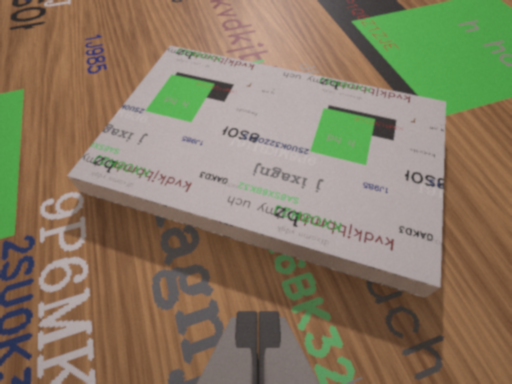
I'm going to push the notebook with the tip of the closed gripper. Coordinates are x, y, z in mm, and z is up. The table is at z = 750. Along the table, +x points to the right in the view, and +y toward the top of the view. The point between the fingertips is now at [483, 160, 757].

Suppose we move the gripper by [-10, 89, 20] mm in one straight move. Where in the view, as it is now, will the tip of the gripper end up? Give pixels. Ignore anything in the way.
[232, 79]

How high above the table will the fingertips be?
27 mm

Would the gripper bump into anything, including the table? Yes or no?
Yes
